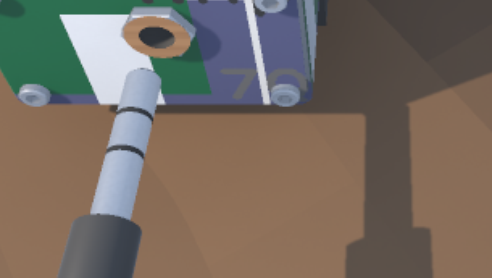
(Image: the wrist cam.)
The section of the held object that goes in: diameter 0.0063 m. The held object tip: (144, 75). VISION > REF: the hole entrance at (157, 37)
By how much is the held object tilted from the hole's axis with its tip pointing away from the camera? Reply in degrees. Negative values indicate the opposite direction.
0
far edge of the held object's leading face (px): (143, 81)
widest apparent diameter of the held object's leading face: 25 px
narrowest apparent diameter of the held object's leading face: 14 px
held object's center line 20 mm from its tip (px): (121, 172)
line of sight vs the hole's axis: 53 degrees
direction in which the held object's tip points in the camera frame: [0.00, -0.73, 0.68]
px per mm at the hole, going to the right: 5.4
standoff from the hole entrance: 9 mm
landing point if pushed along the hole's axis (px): (154, 37)
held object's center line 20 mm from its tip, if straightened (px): (121, 172)
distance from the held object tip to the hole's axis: 1 mm
